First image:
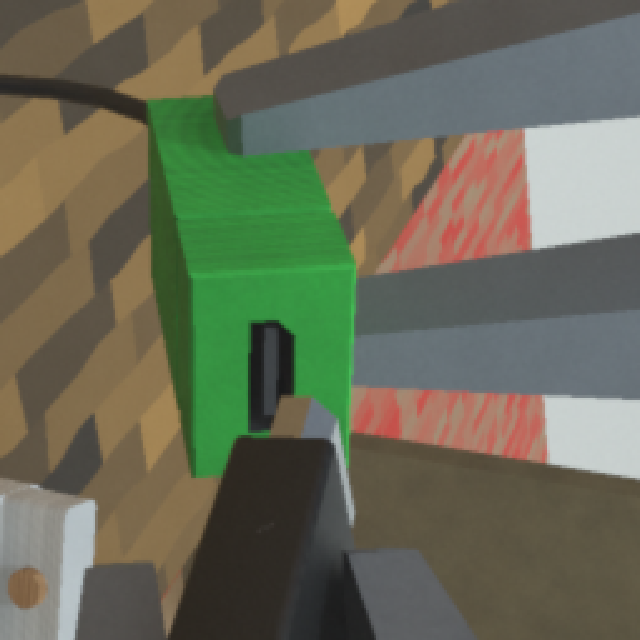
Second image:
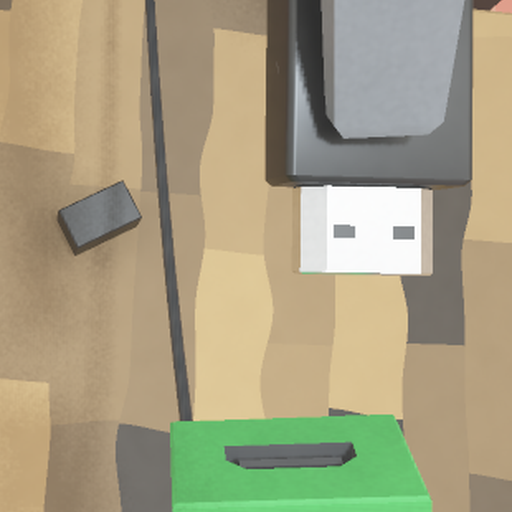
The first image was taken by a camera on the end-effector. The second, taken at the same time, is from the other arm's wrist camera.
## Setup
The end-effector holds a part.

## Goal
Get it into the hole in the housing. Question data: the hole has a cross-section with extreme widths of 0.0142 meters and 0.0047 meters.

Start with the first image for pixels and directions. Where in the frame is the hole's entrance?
(271, 376)

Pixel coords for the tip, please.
(320, 463)

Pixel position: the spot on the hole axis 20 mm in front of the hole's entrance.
(313, 519)

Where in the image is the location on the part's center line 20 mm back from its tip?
(279, 626)

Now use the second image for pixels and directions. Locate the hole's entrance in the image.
(290, 455)

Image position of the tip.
(365, 274)

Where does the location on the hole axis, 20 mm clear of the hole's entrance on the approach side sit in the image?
(290, 287)

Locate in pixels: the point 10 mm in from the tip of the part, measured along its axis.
(366, 176)

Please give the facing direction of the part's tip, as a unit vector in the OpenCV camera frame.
[-0.02, 1.00, -0.02]

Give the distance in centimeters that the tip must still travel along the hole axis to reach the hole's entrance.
2.12 cm

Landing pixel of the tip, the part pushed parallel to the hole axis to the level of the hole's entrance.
(360, 454)

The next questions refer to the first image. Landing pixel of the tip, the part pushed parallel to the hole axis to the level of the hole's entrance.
(274, 316)

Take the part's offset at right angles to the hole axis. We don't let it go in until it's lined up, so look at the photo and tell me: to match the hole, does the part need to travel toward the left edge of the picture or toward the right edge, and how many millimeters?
Toward the left edge, 2.0 mm

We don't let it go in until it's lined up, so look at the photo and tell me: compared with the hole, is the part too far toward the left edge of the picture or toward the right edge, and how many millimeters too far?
Toward the right edge, 2.0 mm

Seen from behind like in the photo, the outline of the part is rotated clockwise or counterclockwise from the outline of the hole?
counterclockwise

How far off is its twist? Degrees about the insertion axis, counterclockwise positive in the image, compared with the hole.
+11

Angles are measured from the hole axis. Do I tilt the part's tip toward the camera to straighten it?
Yes.

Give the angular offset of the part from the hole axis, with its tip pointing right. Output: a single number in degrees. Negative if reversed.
+20

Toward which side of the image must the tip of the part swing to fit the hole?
Left

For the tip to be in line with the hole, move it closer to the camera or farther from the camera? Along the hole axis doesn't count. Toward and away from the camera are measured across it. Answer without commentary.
farther

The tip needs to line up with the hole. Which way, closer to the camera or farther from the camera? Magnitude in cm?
farther, 0.72 cm

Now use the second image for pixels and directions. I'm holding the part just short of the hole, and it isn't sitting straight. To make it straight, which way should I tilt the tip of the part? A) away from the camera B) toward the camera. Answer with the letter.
A

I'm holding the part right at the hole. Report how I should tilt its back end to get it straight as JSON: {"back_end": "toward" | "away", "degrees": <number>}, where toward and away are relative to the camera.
{"back_end": "toward", "degrees": 22}
